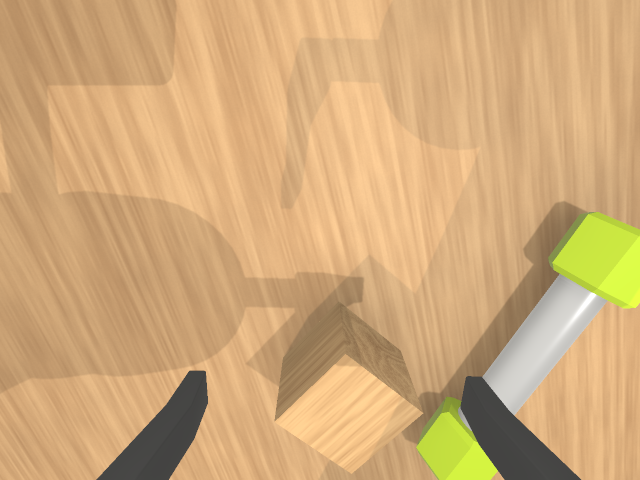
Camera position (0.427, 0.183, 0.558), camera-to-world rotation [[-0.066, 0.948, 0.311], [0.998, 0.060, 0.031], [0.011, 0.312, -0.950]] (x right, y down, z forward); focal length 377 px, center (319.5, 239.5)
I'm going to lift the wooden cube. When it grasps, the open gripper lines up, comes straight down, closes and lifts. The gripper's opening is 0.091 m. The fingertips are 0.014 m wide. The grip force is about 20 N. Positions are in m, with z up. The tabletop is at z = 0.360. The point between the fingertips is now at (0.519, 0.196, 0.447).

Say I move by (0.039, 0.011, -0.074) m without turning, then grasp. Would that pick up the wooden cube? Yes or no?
Yes
